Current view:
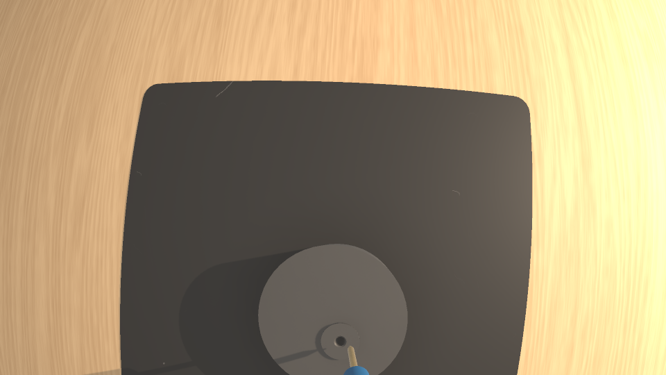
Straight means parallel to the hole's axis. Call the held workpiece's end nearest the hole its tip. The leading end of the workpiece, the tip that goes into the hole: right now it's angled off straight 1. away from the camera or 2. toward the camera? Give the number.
2
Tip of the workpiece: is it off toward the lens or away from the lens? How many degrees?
Toward the lens, 3°
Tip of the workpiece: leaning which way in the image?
Left
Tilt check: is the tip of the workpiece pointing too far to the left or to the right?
left
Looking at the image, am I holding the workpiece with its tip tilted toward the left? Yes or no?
Yes
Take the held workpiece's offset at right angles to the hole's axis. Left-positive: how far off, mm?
-5.3 mm
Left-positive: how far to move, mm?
5.3 mm
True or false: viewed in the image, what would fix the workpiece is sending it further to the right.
False
